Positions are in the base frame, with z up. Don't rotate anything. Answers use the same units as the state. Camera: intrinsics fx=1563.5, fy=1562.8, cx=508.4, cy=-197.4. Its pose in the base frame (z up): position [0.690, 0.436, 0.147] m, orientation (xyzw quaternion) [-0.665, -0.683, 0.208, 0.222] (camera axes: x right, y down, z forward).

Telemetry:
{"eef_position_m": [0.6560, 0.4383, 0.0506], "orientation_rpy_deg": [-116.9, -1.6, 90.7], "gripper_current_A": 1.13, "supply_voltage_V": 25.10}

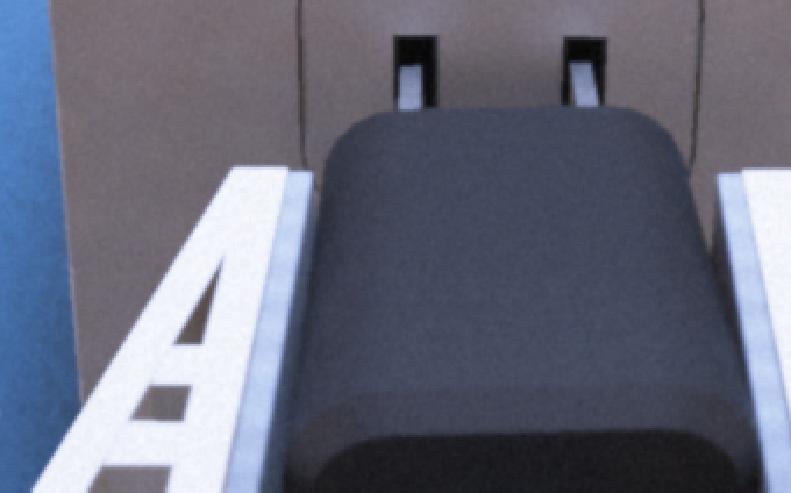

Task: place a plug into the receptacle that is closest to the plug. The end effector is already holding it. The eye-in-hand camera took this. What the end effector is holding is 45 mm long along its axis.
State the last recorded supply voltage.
25.10 V
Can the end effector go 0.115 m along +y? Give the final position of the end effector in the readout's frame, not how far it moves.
[0.6560, 0.5533, 0.0506]
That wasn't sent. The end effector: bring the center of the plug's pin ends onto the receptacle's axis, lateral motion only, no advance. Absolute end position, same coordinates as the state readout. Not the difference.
[0.6553, 0.4386, 0.0516]
